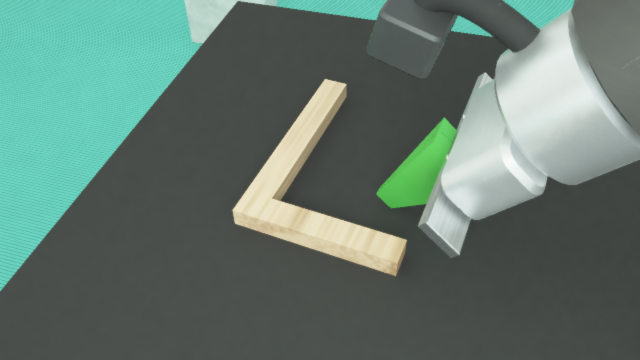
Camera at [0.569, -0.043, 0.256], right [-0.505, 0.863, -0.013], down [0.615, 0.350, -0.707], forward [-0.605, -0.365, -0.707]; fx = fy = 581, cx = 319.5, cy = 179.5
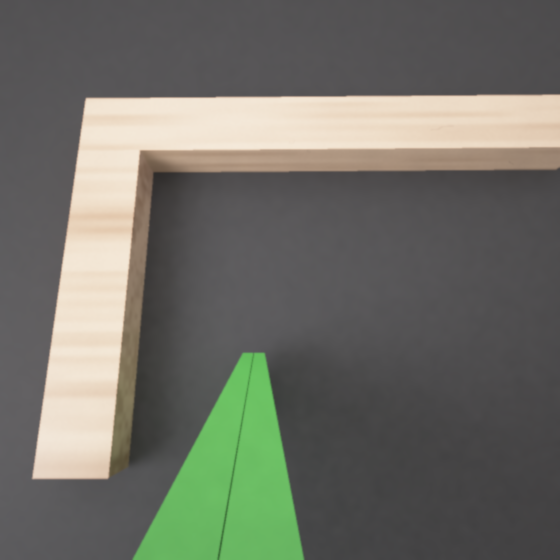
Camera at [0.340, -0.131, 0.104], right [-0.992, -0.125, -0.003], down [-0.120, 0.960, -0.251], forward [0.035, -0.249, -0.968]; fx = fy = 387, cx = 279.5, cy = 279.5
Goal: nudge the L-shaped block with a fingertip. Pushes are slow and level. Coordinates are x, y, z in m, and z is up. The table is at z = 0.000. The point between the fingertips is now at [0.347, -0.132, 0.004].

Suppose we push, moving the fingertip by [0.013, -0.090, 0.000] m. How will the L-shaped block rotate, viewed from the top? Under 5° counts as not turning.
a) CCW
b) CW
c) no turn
c
